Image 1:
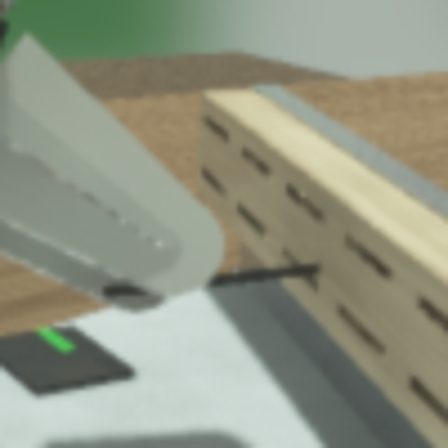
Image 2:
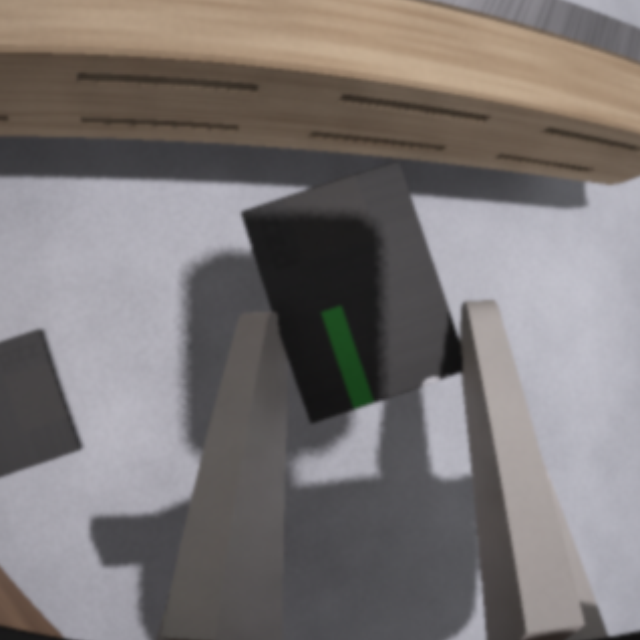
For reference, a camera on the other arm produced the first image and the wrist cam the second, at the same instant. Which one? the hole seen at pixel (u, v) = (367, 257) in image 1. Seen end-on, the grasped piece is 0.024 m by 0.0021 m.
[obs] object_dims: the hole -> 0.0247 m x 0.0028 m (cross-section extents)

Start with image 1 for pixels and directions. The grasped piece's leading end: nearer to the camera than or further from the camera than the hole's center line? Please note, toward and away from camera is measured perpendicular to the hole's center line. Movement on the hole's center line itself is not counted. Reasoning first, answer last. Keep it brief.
Image 1: leading end at (284, 271), hole at (367, 257)
Image 2: leading end at (319, 186), hole at (418, 108)
Let g be the gap along the axis, d the offset away from image 1's camera, and s the offset downward in image 1
s ≈ 2.4 mm
In image 1 it looks 15.8 mm out along the axis: 0.93 g + 0.37 d = 15.8
In image 2 it looks -15.0 mm across the axis (right is positive): -0.98 d - 0.18 s = -15.0
Solving: g = 11.1 mm, d = 14.9 mm
=> Further
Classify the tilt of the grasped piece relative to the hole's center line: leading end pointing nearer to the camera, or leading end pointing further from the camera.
Further
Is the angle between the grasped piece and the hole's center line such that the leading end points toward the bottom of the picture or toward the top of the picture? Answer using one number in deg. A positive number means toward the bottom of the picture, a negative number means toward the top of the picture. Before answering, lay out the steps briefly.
Leading end at (284, 271)
30 mm back along its center line: (143, 288)
If it were straight, that would be at (127, 275)
The difference has a component of 12.4 px toward the bottom of the picture
At about 5.58 px/mm, that's 12.4 / 5.58 = 2.2 mm
Its tail end leans asin(2.2 / 30) = 4° that way, so its leading end points toward the top of the picture
=> -4
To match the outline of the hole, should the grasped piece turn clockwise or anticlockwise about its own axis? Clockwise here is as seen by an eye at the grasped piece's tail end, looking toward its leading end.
Clockwise
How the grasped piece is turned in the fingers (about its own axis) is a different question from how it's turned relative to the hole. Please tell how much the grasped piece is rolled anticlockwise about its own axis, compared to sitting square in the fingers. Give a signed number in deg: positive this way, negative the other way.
-6
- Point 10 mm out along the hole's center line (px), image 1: (315, 258)
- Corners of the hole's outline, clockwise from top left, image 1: (344, 230), (393, 271), (391, 285), (343, 244)
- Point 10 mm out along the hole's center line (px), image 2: (422, 171)
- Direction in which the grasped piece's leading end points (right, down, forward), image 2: [-0.32, -0.95, 0.02]
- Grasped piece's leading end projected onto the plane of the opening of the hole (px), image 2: (318, 116)
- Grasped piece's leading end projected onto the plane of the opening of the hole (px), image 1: (339, 270)
